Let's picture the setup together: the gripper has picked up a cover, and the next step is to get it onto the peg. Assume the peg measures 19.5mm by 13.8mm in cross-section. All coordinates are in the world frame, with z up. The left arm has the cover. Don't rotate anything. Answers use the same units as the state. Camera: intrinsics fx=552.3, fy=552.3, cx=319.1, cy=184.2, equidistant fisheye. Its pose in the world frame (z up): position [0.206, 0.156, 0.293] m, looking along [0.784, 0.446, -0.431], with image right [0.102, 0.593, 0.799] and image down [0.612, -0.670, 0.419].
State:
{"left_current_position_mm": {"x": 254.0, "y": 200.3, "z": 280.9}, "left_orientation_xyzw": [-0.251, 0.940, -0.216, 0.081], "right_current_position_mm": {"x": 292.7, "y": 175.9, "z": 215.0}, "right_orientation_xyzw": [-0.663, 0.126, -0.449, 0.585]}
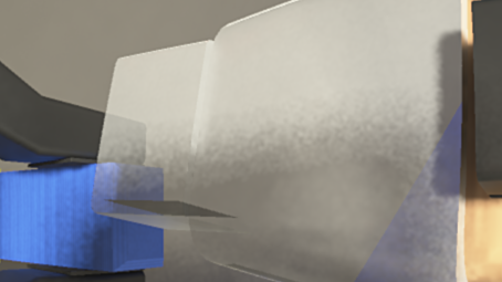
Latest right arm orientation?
[-0.663, 0.126, -0.449, 0.585]

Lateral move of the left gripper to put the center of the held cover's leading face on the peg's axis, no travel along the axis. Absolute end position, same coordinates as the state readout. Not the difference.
{"x": 268.1, "y": 198.3, "z": 285.8}
